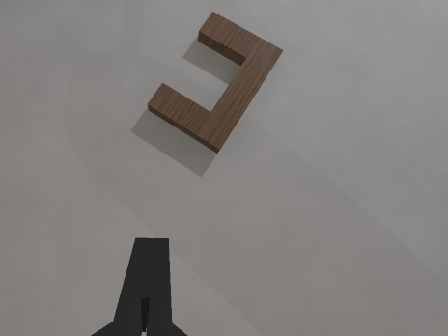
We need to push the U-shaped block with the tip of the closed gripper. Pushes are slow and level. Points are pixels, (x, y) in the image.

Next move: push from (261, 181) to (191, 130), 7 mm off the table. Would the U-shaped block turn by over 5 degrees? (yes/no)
yes
